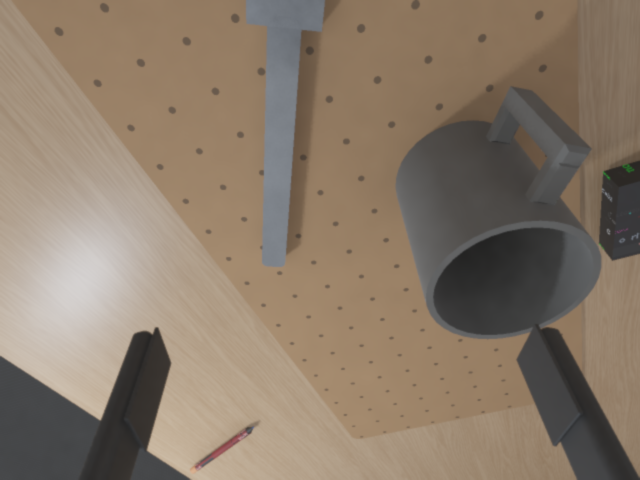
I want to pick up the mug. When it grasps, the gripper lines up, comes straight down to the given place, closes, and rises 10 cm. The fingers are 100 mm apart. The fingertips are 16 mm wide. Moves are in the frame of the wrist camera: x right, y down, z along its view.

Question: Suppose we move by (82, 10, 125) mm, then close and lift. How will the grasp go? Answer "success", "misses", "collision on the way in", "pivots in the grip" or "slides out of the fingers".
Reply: slides out of the fingers

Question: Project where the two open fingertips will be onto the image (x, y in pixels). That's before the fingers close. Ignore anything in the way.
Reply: (390, 309) and (564, 308)

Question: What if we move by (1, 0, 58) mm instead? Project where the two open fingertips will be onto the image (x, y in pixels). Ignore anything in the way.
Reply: (217, 311) and (460, 309)
